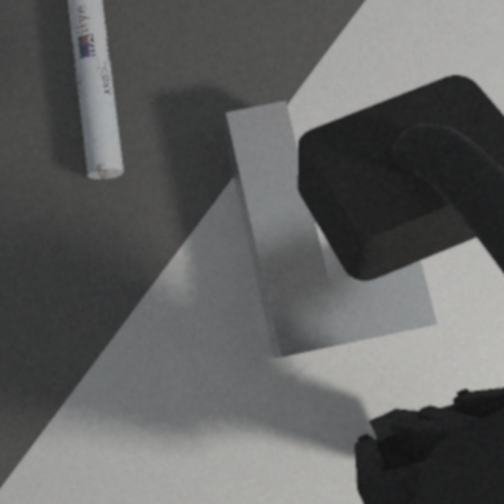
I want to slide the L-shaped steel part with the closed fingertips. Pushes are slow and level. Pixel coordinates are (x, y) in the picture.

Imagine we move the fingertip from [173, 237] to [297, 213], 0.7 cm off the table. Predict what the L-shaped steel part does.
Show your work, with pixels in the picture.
In the picture, it goes mostly right.
The center of mass is at [305, 251].
The push's line passes above the center of mass.
Pushing right, above the center of mass, turns it clockwise.
Answer: It slides, and turns clockwise by about 30° (seen from above).
